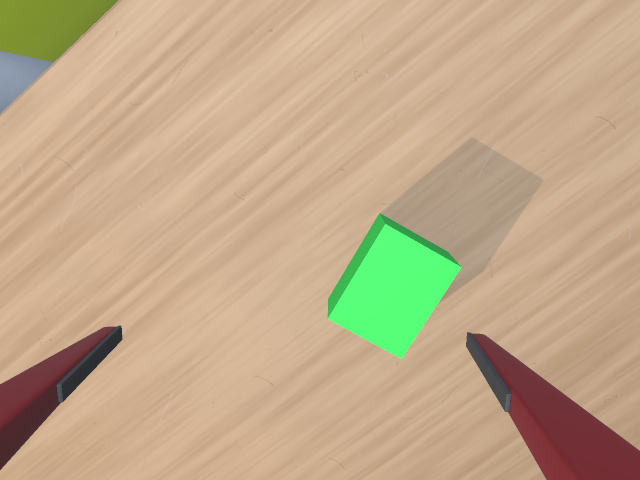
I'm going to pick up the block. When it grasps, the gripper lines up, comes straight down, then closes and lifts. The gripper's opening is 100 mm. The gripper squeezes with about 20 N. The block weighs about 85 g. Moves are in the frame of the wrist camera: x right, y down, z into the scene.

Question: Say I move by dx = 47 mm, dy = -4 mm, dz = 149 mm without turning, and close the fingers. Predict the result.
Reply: It's held firmly, and lifts cleanly.

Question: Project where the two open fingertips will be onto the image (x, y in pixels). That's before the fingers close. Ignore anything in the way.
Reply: (301, 280) and (476, 283)

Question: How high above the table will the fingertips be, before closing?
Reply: 12 mm

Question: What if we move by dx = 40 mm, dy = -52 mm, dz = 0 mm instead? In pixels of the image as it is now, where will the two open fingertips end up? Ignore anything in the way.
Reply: (258, 153) and (604, 158)

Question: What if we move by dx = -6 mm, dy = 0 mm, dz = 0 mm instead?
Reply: (101, 332) and (445, 339)

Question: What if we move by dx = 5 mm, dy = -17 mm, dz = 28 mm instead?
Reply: (166, 268) and (457, 273)

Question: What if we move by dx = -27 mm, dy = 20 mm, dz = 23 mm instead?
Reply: (69, 381) and (366, 387)
